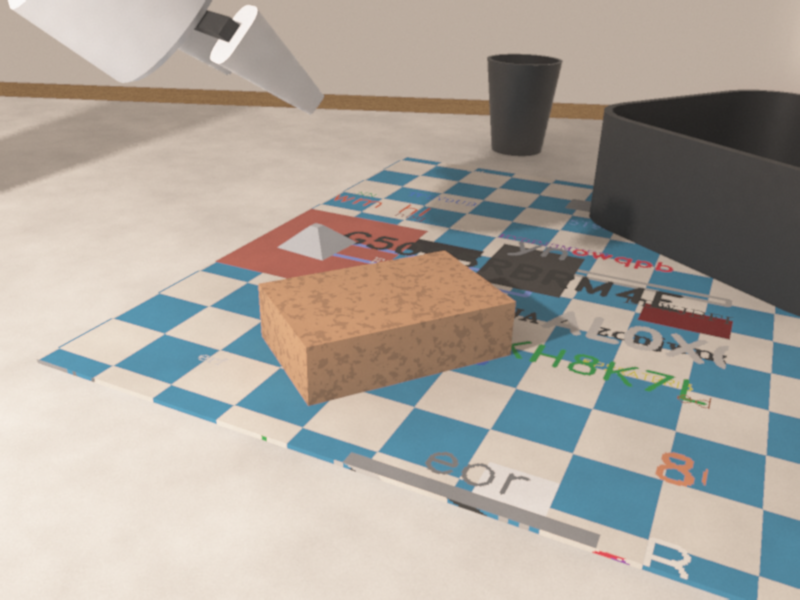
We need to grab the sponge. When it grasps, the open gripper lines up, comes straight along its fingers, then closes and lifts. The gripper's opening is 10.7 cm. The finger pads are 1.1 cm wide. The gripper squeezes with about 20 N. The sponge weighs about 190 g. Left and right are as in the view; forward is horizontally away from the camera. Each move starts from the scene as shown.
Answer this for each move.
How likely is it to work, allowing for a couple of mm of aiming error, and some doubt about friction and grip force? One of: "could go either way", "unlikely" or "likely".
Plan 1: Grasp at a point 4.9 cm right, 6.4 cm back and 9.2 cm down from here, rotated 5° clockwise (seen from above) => likely
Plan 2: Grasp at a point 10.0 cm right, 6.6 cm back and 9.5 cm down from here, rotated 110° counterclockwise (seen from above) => unlikely
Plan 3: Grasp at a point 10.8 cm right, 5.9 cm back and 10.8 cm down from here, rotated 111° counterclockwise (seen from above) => unlikely
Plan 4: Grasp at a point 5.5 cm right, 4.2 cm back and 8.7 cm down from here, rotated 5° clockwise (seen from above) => could go either way
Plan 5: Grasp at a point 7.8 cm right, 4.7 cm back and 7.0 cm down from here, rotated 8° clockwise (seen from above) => unlikely
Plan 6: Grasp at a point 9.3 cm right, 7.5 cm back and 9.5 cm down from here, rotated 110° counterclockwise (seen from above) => unlikely
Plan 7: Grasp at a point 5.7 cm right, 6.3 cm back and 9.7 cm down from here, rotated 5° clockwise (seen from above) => likely
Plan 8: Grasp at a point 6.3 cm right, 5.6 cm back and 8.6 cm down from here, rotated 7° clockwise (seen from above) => unlikely
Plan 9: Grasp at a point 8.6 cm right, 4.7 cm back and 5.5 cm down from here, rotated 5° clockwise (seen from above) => unlikely
